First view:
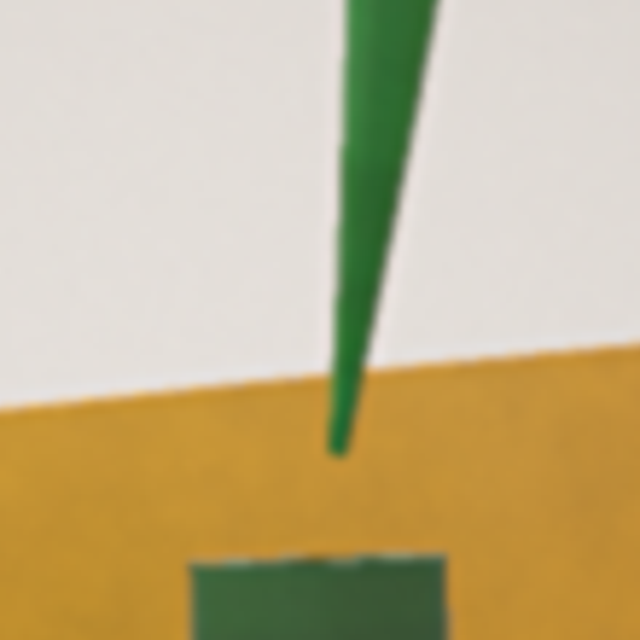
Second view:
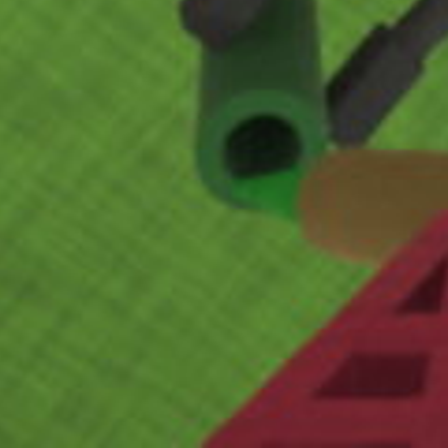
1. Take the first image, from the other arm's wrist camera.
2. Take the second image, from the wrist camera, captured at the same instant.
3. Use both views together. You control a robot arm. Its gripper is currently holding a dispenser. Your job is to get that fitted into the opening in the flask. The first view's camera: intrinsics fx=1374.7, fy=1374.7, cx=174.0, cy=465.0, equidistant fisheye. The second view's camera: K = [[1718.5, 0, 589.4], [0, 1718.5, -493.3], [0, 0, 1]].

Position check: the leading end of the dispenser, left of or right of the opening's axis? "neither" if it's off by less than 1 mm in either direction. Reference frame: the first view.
right
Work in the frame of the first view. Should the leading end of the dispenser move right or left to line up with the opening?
left
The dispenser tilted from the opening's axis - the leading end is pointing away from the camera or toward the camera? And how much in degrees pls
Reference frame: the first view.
away, 30°
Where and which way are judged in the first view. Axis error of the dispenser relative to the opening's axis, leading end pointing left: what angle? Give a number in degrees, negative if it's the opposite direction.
9
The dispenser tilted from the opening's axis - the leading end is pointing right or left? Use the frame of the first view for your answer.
left
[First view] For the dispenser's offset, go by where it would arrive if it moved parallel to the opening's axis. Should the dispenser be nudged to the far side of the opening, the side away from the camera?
No
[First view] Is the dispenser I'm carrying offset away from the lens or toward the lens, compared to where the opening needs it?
It's offset away from the lens.
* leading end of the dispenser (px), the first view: [337, 452]
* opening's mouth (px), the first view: [317, 558]
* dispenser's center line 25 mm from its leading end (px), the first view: [383, 80]
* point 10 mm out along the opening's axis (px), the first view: [311, 403]
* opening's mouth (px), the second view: [262, 150]
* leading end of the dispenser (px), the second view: [239, 187]
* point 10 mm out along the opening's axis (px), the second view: [262, 195]
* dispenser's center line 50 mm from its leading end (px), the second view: [353, 203]
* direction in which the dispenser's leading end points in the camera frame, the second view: [-0.40, 0.31, 0.86]
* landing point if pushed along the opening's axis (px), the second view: [239, 157]
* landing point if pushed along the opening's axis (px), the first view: [341, 556]
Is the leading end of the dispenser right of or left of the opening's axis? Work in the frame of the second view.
left
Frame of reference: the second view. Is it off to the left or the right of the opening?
left
